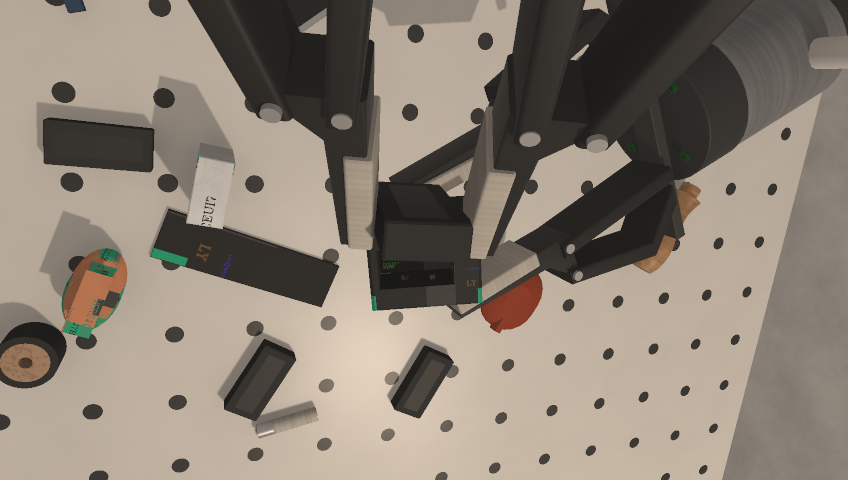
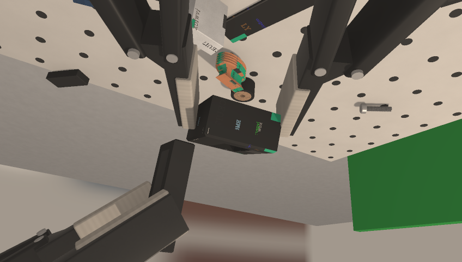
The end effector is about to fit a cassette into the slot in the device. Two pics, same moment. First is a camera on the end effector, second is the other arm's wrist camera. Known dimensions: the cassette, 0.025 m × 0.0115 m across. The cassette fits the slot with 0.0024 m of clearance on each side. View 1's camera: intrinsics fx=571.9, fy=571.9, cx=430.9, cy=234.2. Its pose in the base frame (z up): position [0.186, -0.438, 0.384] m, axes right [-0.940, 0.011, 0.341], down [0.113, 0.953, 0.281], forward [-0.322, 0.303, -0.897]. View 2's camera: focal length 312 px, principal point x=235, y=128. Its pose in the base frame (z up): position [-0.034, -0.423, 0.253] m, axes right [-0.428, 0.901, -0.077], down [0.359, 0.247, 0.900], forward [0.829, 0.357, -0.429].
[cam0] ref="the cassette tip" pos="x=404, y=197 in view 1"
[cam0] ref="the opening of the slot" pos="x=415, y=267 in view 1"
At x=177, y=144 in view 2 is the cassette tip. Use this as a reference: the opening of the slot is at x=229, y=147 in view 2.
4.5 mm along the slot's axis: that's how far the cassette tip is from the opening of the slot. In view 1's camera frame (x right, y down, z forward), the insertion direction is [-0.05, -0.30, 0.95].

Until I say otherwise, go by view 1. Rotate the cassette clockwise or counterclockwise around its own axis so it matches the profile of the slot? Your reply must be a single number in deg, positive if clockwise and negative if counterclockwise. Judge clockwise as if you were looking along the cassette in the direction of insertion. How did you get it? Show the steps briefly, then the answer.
Across its tip, its midline runs from x=371, y=196 to x=435, y=199
Matched to the slot, that would run from x=371, y=200 to x=435, y=194
So it's rolled about 8° clockwise
Final answer: -8
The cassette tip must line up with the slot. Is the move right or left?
right
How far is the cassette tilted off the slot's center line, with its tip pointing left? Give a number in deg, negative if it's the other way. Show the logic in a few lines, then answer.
Tip at x=404, y=197
50 mm back along its center line: x=425, y=237
If it were straight, that would be at x=405, y=240
The difference has a component of 20.6 px right
At about 3.52 px/mm, that's 20.6 / 3.52 = 5.9 mm
Its back end leans asin(5.9 / 50) = 7° that way, so its tip points left
Final answer: 7
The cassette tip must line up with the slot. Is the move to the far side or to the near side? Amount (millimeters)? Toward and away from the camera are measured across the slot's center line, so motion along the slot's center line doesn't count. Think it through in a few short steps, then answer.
View 1: tip at x=404, y=197, slot at x=415, y=267
View 2: tip at x=177, y=144, slot at x=229, y=147
Let g be the gap along the axis, d the offset away from view 1's camera, and s the offset to the right in view 1
s ≈ -2.9 mm
In view 1 it looks -26.0 mm out along the axis: 0.36 g + 0.93 d + 0.02 s = -26.0
In view 2 it looks 3.8 mm out along the axis: 0.99 g + 0.03 d - 0.1 s = 3.8
Solving: g = 4.4 mm, d = -29.6 mm
Final answer: 29.6 mm to the far side
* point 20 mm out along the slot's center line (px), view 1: x=417, y=287
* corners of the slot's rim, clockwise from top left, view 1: x=376, y=251, x=452, y=245, x=454, y=284, x=379, y=289
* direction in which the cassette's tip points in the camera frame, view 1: [-0.17, -0.29, 0.94]
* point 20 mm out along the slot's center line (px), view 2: x=222, y=182
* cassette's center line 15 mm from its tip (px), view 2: x=171, y=170
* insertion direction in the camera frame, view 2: [0.20, -0.97, 0.17]
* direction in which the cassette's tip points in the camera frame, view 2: [0.16, -0.95, 0.28]
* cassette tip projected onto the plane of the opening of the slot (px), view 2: x=179, y=136
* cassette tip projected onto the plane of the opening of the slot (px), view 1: x=403, y=194
